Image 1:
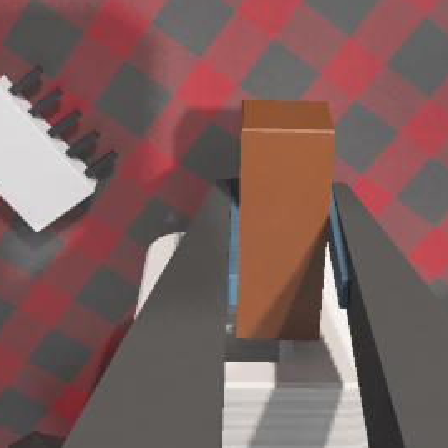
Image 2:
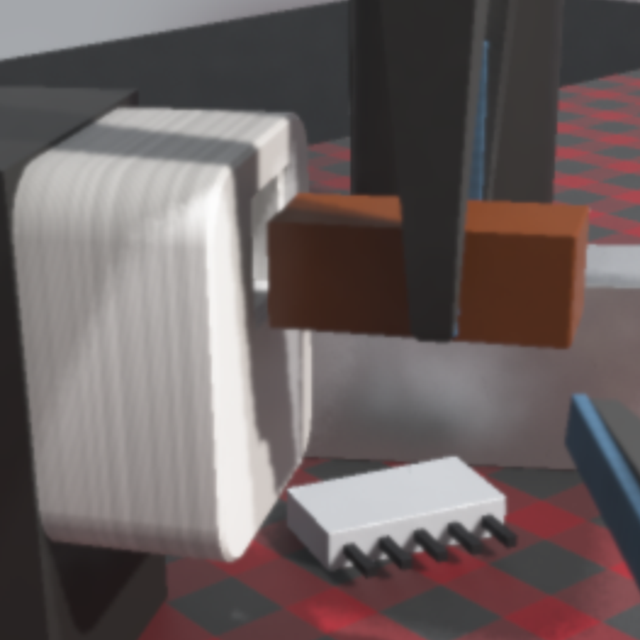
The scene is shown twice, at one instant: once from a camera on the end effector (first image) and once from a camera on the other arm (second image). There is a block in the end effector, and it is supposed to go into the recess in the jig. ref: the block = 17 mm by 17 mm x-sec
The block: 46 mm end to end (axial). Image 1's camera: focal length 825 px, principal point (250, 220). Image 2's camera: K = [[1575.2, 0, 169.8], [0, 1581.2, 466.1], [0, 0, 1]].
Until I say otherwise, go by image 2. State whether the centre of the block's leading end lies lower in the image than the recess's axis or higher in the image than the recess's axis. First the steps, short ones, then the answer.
Tip at (281, 259), recess at (272, 245)
Gap along the axis ≈ 3.7 mm
Pushed straight in, it lands at (259, 258)
Its miss has a component of 13.0 px toward the bottom of the picture
Scale that way ≈ 6.3 px/mm
Offset = 13.0 / 6.3 = 2.1 mm
So: lower
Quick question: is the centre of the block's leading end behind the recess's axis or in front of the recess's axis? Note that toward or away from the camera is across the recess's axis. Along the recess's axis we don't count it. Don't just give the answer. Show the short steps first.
Image 2: tip at (281, 259), recess at (272, 245)
Image 1: tip at (276, 318), recess at (241, 331)
Let g be the gap along the axis, d the offset away from image 2's camera, and s the offset downward in image 2
s ≈ 2.1 mm
In image 2 it looks 1.6 mm out along the axis: 0.96 g + 0.27 d = 1.6
In image 1 it looks 7.4 mm across the axis (right is positive): -0.96 d + 0.29 s = 7.4
Solving: g = 3.7 mm, d = -7.1 mm
So: in front
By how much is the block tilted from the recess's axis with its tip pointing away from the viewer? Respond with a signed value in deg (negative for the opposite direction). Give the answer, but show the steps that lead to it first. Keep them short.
If it were straight, the block would be seen about 75° from end-on
It's seen about 75° from end-on
Its rear end leans 75 - 75 = 0°
So: 0
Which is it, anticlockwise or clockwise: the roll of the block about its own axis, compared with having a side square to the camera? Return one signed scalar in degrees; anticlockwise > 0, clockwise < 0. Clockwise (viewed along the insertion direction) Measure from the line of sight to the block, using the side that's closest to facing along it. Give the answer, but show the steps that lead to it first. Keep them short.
Across its tip, its midline runs from (281, 209) to (282, 308)
Square to the camera, that would run from (285, 207) to (278, 310)
So it's rolled about 17° anticlockwise
So: 17
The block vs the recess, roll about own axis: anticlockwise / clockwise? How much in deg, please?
clockwise, 1°
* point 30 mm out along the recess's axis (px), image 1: (244, 206)
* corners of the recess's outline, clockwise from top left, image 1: (199, 307), (281, 308), (286, 357), (196, 356)
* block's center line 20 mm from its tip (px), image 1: (280, 235)
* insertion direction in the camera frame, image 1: [-0.03, 0.89, 0.45]
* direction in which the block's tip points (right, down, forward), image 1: [-0.03, 0.89, 0.45]
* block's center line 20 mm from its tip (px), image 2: (407, 266)
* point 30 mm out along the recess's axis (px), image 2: (456, 255)
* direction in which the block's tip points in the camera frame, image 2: [-0.94, -0.10, 0.32]
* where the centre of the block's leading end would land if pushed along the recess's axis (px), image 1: (275, 332)
